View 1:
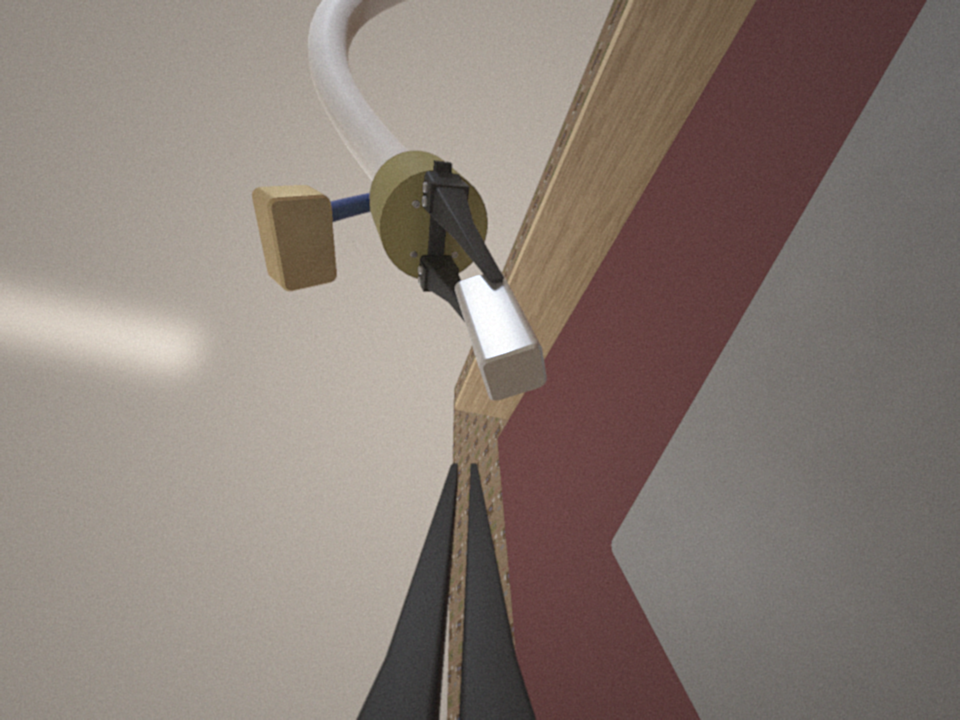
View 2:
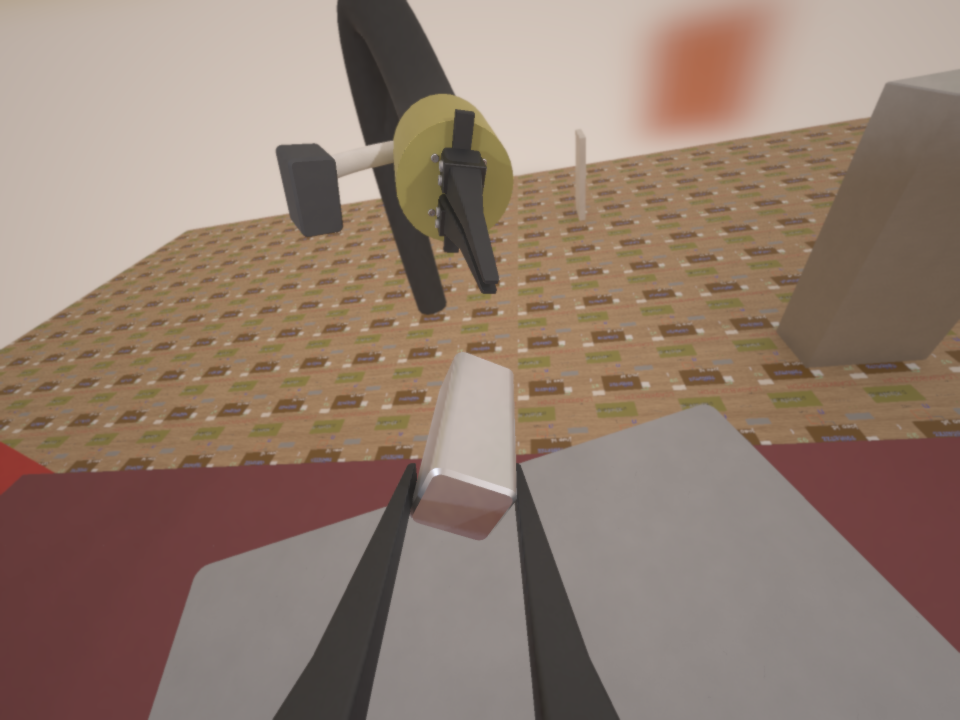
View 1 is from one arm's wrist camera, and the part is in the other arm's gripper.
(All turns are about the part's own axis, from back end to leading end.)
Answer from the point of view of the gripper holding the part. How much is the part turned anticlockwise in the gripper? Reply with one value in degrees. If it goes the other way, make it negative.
-23
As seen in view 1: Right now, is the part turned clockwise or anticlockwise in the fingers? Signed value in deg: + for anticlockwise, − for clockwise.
23
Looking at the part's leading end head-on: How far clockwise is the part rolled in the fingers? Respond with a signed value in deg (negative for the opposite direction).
-23
